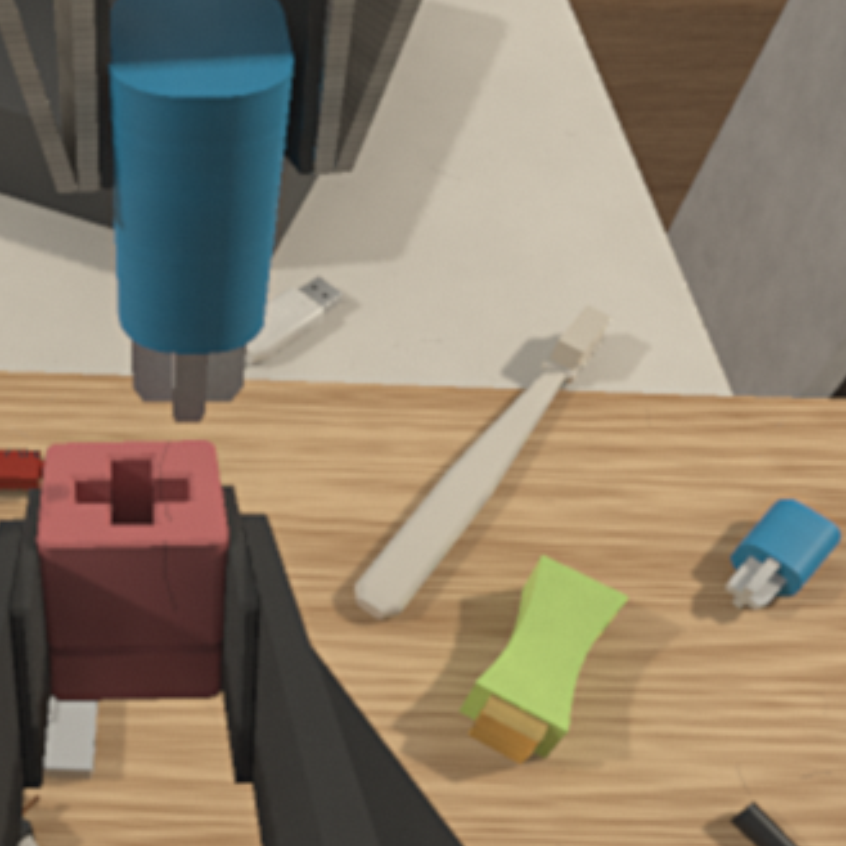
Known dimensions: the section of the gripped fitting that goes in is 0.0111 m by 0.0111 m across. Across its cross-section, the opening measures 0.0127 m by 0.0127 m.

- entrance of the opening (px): (131, 487)
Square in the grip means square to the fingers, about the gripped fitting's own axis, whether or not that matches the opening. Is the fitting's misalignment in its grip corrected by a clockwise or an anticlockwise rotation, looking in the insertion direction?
Anticlockwise
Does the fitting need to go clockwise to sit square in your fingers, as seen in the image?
No
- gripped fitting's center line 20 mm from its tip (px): (192, 221)
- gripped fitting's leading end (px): (186, 393)
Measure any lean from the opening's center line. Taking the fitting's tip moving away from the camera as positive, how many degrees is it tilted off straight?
11.0°
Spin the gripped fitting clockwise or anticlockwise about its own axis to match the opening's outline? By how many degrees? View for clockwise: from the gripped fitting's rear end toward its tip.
1.5° anticlockwise
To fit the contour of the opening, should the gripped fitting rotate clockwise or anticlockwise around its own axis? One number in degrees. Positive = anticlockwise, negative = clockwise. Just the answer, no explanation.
1.5
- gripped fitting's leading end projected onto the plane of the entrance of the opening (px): (185, 485)
